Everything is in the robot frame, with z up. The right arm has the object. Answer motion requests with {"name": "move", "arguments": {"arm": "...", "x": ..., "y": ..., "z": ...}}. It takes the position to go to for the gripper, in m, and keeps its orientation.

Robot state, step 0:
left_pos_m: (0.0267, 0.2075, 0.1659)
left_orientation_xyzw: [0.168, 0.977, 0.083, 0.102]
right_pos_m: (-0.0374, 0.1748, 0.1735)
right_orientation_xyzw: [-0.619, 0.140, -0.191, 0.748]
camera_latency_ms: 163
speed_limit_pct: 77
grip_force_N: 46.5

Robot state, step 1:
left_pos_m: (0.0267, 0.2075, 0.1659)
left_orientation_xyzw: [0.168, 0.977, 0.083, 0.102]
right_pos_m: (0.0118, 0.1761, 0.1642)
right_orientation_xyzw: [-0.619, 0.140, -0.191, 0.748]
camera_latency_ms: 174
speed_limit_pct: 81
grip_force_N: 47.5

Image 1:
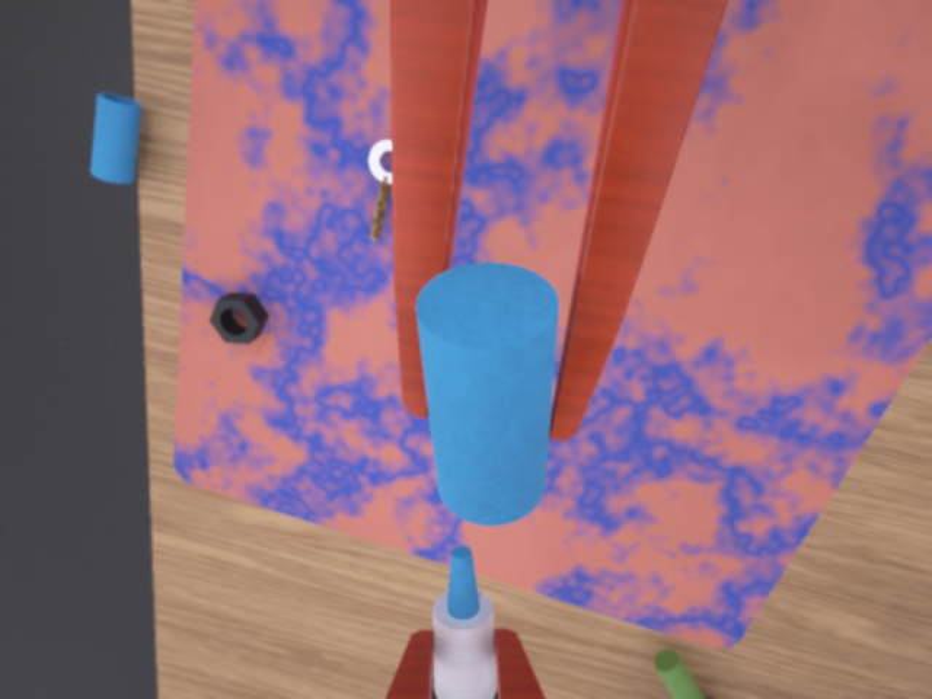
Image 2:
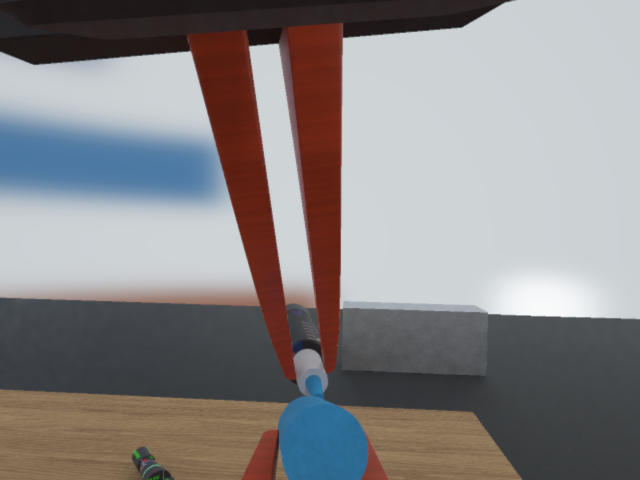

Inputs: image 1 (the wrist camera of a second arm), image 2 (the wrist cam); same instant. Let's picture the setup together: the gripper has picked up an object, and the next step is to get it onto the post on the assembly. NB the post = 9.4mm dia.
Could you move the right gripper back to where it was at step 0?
{"name": "move", "arguments": {"arm": "right", "x": -0.0374, "y": 0.1748, "z": 0.1735}}
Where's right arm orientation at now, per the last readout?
[-0.619, 0.140, -0.191, 0.748]
